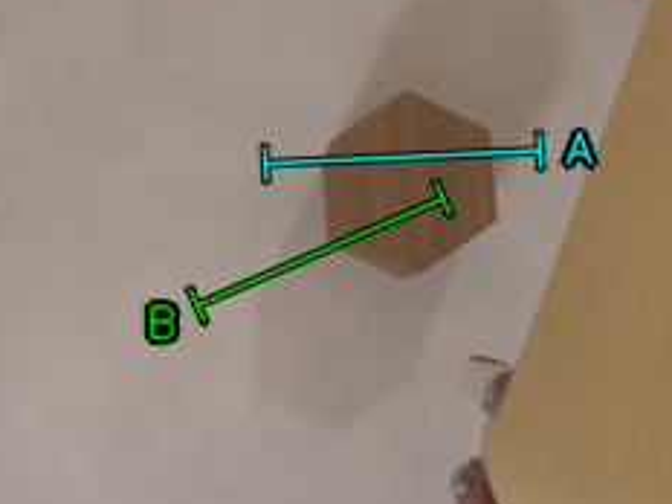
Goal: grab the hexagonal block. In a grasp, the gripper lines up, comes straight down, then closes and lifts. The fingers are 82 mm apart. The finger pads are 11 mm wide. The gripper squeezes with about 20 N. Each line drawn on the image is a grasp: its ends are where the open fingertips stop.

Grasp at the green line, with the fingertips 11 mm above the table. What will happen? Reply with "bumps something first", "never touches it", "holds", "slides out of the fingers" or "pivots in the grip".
bumps something first
